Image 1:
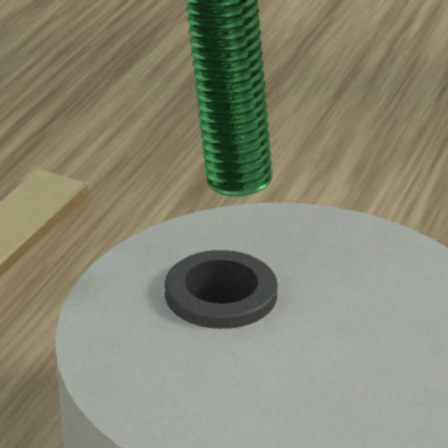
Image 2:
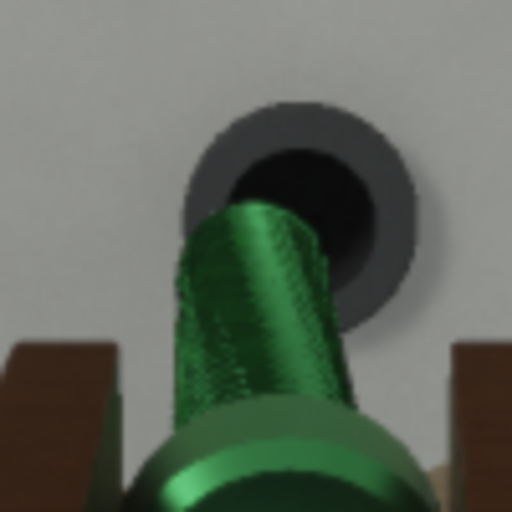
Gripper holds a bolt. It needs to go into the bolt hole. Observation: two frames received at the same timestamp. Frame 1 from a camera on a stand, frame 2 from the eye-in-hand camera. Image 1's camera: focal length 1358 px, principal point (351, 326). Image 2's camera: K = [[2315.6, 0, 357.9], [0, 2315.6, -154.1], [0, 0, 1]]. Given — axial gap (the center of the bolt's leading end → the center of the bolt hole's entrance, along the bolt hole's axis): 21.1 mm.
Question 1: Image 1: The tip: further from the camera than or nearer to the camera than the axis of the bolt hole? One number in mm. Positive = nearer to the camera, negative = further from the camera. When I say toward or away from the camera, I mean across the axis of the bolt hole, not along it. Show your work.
Tip at (239, 180), bolt hole at (221, 281)
Gap along the axis ≈ 21.1 mm
Pushed straight in, it lands at (237, 276)
Its miss has a component of 5.0 px further from the camera
Scale that way ≈ 3.24 px/mm
Offset = 5.0 / 3.24 = 1.5 mm
Final answer: -1.5

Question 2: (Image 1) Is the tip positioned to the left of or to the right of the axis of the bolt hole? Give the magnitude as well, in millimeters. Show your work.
Tip at (239, 180), bolt hole at (221, 281)
Gap along the axis ≈ 21.1 mm
Pushed straight in, it lands at (237, 276)
Its miss has a component of 16.3 px to the right
Scale that way ≈ 5.44 px/mm
Offset = 16.3 / 5.44 = 3.0 mm
Final answer: Right, 3.0 mm

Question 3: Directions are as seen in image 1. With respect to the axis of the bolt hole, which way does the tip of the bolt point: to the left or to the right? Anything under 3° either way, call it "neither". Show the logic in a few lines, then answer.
Tip at (239, 180)
30 mm back along its center line: (223, 22)
If it were straight, that would be at (242, 23)
The difference has a component of 18.9 px to the left
At about 6.2 px/mm, that's 18.9 / 6.2 = 3.0 mm
Its rear end leans asin(3.0 / 30) = 6° that way, so its tip points to the right
Final answer: Right
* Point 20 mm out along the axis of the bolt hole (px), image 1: (222, 189)
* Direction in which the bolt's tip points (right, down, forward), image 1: [0.03, 0.79, 0.62]
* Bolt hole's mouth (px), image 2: (300, 224)
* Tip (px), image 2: (250, 273)
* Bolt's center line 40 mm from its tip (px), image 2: (269, 463)
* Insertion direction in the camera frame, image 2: [0.00, -0.04, 1.00]
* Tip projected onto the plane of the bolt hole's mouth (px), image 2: (261, 219)

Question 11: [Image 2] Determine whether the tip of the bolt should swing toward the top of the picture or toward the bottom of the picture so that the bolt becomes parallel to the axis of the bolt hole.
Down

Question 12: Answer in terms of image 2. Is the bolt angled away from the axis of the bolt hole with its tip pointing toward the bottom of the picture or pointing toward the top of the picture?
Up
